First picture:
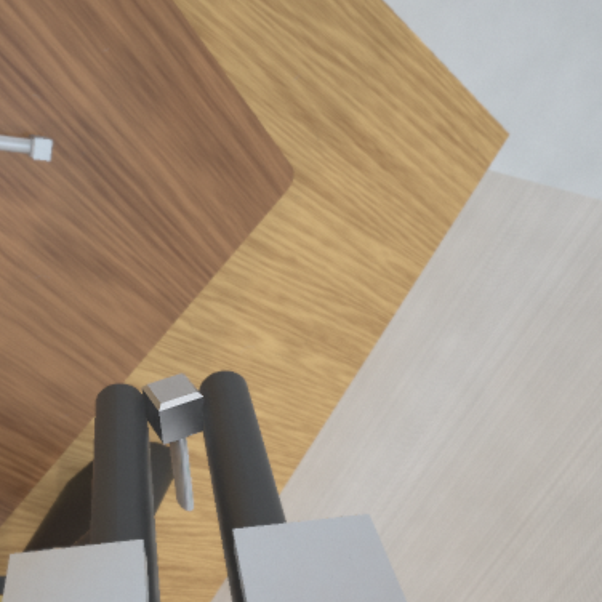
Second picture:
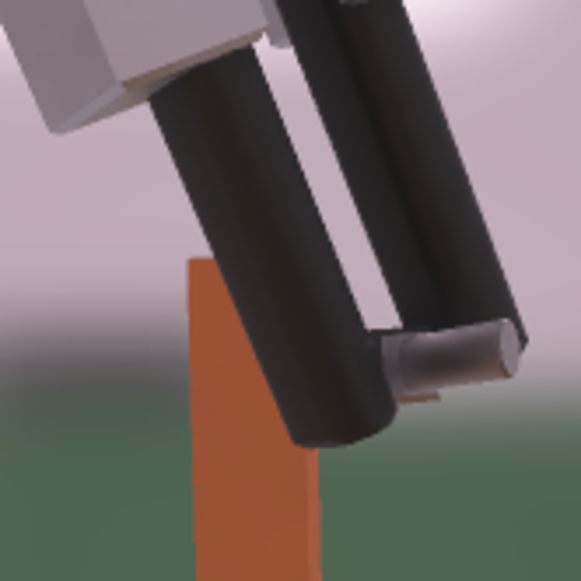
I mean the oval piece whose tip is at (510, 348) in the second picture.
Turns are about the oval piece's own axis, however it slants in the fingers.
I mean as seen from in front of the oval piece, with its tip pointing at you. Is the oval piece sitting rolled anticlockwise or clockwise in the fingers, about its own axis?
Clockwise
